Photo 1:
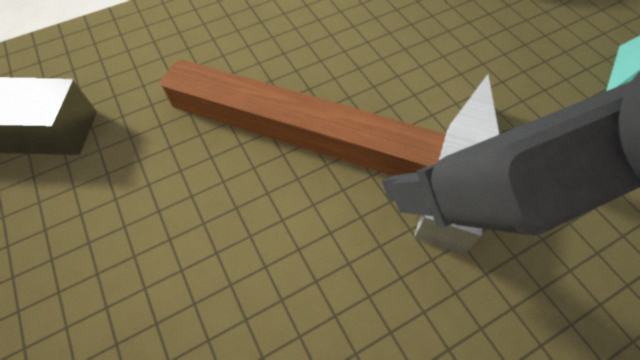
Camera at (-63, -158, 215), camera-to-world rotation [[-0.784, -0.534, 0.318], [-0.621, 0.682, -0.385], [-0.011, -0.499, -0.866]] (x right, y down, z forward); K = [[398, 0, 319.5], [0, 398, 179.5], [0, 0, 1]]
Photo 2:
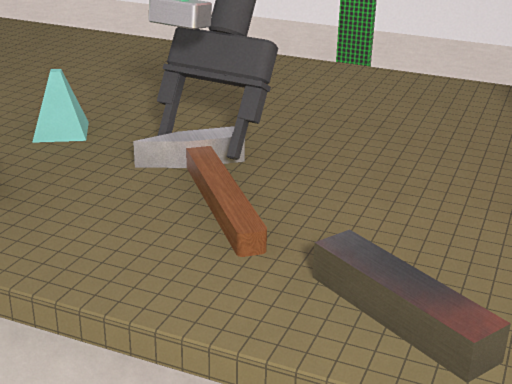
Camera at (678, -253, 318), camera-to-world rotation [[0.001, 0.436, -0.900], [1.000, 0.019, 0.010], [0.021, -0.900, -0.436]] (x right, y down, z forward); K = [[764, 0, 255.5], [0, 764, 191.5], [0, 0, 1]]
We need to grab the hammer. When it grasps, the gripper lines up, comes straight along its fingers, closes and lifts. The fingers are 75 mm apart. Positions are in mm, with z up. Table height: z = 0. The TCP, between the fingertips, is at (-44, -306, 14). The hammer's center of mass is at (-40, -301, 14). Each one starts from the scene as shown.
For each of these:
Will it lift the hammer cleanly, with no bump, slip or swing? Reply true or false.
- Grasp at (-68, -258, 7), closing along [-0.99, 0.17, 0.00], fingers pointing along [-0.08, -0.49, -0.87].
false
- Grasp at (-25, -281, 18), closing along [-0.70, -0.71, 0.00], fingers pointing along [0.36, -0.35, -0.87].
false
